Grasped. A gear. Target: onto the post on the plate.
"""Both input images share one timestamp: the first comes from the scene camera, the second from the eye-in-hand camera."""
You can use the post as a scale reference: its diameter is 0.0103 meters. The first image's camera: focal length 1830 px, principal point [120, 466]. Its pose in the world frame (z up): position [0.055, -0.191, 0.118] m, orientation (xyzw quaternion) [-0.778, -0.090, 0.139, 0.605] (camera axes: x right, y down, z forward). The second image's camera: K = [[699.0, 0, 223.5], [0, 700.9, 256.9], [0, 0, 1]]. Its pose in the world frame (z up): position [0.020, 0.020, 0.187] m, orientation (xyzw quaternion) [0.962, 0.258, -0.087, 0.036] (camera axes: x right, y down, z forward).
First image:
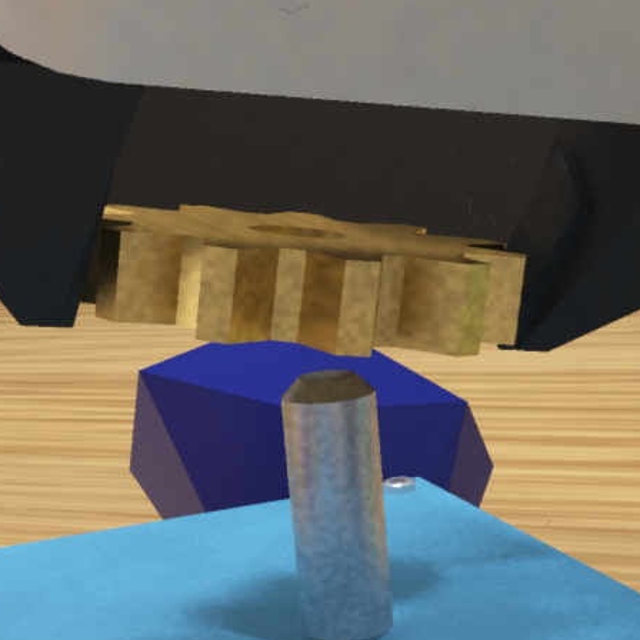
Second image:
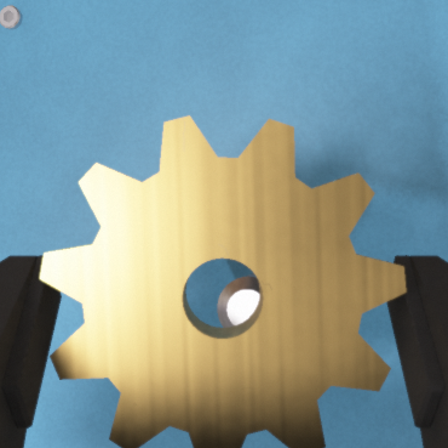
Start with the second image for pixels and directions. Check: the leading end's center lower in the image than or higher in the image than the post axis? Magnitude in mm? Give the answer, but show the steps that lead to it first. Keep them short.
Leading end at [222, 291], post at [247, 310]
Gap along the axis ≈ 6.6 mm
Pushed straight on, it lands at [230, 288]
Its miss has a component of 21.9 px up in the image
Scale that way ≈ 6.4 px/mm
Offset = 21.9 / 6.4 = 3.4 mm
Answer: 3.4 mm higher
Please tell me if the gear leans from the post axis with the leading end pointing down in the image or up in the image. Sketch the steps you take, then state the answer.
Leading end at [222, 291]
10 mm back along its center line: [222, 299]
If it were straight, that would be at [208, 296]
The difference has a component of 2.8 px down in the image
At about 7.51 px/mm, that's 2.8 / 7.51 = 0.4 mm
Its rear end leans asin(0.4 / 10) = 2° that way, so its leading end points up in the image
Answer: up
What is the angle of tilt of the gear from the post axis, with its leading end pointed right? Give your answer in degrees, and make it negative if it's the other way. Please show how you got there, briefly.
Leading end at [222, 291]
10 mm back along its center line: [222, 299]
If it were straight, that would be at [208, 296]
The difference has a component of 13.7 px right
At about 7.36 px/mm, that's 13.7 / 7.36 = 1.9 mm
Its rear end leans asin(1.9 / 10) = 11° that way, so its leading end points left
Answer: -11
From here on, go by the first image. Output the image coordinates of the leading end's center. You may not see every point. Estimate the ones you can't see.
[289, 315]
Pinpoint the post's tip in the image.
[326, 375]
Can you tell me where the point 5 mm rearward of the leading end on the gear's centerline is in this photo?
[294, 270]
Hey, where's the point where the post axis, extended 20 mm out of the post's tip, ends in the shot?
[310, 192]
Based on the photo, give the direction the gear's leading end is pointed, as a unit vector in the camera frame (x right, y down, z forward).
[-0.08, 0.97, 0.23]
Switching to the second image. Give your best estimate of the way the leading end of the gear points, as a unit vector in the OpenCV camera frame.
[0.00, -0.06, 1.00]
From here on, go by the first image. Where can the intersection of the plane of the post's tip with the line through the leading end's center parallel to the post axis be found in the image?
[294, 374]
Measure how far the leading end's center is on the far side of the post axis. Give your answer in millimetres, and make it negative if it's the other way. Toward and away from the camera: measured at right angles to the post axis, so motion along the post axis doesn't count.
+2.5
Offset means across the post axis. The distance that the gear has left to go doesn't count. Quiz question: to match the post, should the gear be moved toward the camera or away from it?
Toward it
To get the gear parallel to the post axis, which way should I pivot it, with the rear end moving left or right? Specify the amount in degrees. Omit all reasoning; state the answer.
11° left
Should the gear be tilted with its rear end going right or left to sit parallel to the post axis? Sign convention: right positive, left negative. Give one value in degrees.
-11
